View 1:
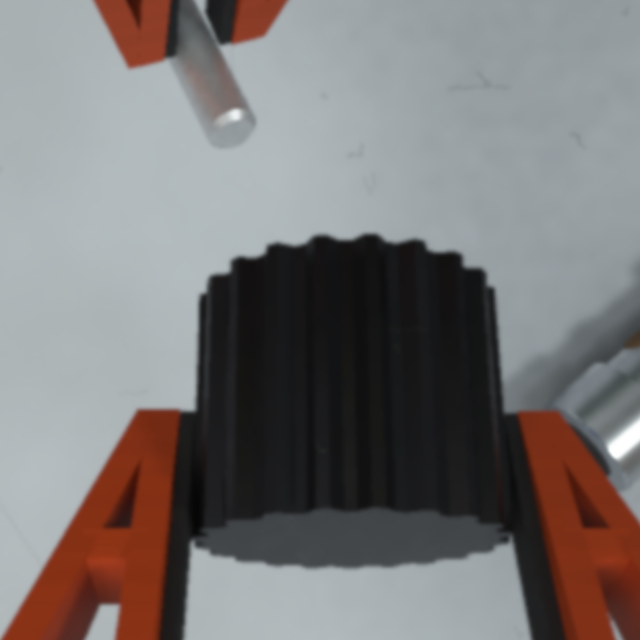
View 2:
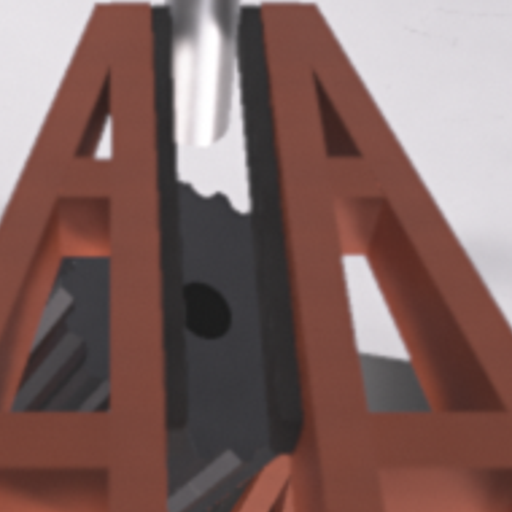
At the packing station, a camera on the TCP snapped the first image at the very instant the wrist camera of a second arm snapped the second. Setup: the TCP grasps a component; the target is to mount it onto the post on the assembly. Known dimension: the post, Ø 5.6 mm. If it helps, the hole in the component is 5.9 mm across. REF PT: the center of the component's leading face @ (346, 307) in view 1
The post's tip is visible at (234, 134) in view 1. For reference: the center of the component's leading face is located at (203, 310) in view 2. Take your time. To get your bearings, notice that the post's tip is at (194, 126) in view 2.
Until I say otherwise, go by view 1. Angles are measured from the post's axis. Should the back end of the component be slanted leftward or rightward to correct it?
It should be slanted rightward.
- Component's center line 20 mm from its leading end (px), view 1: (350, 509)
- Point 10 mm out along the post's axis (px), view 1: (271, 208)
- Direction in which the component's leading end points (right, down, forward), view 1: [-0.01, -0.96, 0.29]
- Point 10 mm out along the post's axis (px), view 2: (189, 207)
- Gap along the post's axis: 23.7 mm
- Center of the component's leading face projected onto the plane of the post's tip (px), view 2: (219, 134)
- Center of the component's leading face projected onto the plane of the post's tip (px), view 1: (251, 123)
